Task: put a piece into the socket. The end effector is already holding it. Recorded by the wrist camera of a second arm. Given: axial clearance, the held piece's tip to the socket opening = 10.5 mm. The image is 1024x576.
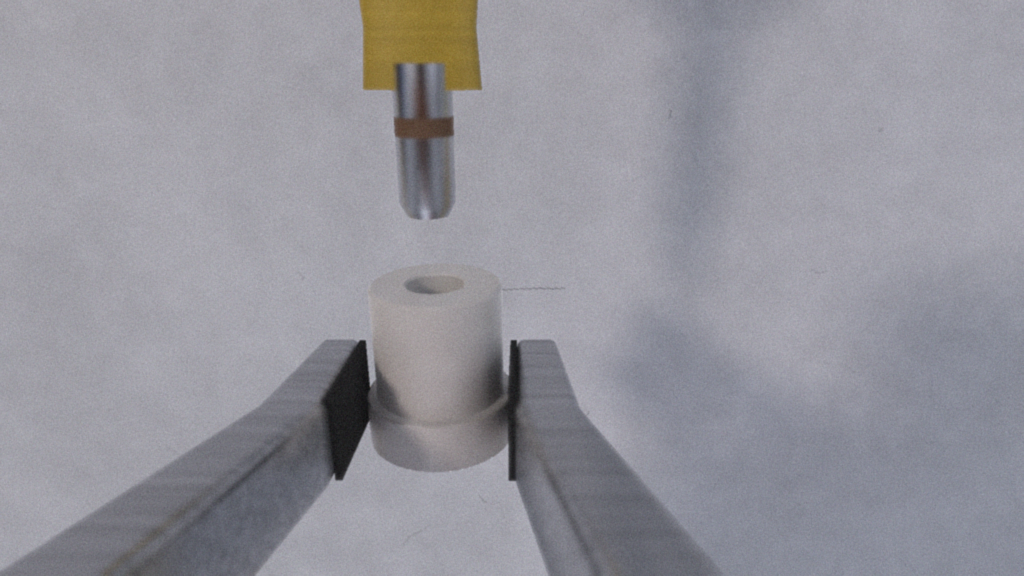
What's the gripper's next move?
Shift the piece 2.6 mm to the far side. Then push it straight in.
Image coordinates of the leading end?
(428, 214)
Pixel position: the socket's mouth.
(435, 283)
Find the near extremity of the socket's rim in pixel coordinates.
(436, 293)
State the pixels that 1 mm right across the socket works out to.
7.1
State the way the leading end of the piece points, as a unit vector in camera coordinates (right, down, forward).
[0.00, 0.94, 0.34]
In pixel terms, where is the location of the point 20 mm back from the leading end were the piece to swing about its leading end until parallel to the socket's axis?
(419, 51)
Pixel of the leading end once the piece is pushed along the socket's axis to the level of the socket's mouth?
(432, 289)
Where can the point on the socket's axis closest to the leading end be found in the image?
(431, 209)
